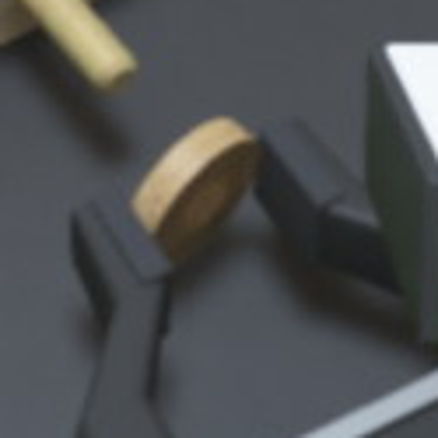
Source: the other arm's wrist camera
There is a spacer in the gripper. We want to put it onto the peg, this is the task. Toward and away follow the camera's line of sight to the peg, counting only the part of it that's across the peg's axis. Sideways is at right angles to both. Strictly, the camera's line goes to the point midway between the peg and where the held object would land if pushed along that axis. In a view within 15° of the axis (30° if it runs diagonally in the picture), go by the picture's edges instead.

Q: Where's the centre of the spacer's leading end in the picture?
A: (180, 183)
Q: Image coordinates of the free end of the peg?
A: (121, 81)
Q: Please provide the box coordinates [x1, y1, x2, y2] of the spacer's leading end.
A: [122, 118, 235, 247]
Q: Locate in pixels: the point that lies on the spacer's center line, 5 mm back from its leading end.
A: (201, 201)
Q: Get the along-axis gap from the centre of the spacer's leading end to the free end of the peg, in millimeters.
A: 24
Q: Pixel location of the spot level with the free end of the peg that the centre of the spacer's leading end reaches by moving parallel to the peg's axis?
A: (104, 94)
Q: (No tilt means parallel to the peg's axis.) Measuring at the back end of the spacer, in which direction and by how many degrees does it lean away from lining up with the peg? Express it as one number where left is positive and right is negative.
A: -8°
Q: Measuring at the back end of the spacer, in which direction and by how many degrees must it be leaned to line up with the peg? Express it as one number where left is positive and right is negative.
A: +8°
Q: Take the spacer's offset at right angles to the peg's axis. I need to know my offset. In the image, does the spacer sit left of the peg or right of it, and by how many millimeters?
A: Left of it, 4 mm
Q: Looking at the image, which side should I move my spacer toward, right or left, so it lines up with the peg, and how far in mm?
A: Right, 4 mm
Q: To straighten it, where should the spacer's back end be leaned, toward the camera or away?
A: It should be leaned toward the camera.
